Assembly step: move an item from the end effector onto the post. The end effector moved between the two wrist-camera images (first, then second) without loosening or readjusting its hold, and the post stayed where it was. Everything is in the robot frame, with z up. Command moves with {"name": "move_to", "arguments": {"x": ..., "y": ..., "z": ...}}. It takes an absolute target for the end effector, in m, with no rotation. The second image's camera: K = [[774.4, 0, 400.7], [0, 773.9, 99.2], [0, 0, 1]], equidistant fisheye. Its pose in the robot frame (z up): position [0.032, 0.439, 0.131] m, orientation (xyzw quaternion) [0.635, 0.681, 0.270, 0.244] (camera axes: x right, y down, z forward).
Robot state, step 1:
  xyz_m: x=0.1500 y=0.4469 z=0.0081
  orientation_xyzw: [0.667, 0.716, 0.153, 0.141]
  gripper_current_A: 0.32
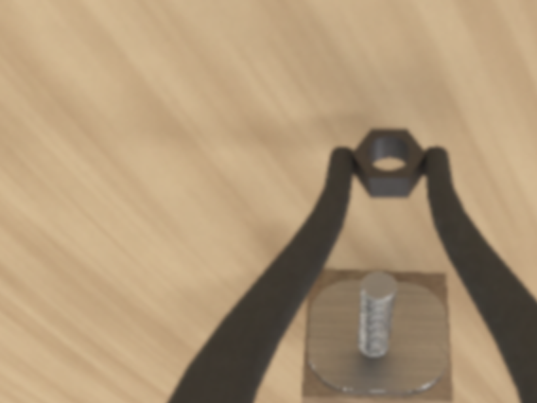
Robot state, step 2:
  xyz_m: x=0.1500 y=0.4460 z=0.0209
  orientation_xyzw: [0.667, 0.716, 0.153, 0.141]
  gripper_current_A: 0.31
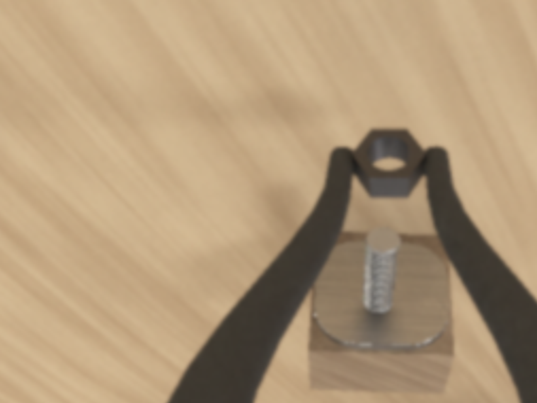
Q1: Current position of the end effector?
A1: x=0.1500 y=0.4460 z=0.0209
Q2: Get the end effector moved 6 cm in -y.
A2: {"name": "move_to", "arguments": {"x": 0.1500, "y": 0.3860, "z": 0.0209}}
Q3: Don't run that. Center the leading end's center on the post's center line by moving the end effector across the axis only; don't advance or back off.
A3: {"name": "move_to", "arguments": {"x": 0.1500, "y": 0.4462, "z": 0.0187}}
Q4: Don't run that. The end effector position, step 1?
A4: x=0.1500 y=0.4469 z=0.0081
